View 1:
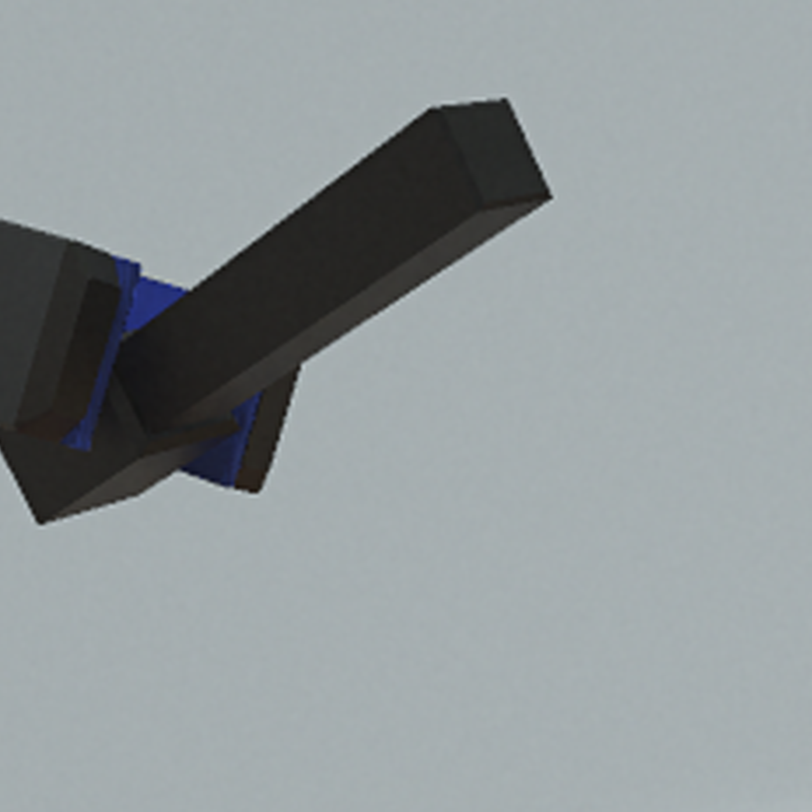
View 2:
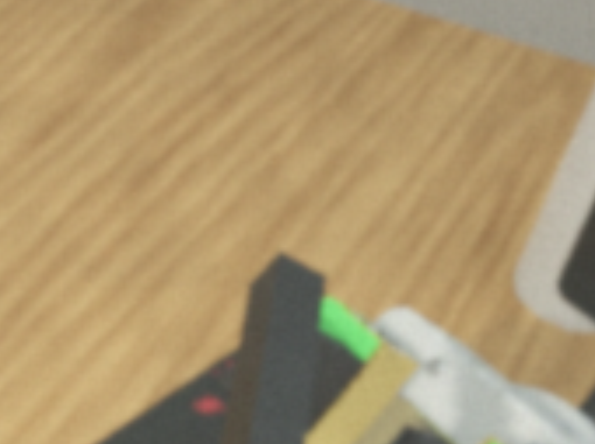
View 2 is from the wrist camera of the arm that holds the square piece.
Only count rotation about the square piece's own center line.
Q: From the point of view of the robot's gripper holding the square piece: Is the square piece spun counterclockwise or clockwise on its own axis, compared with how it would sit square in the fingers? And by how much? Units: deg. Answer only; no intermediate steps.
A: clockwise, 24°
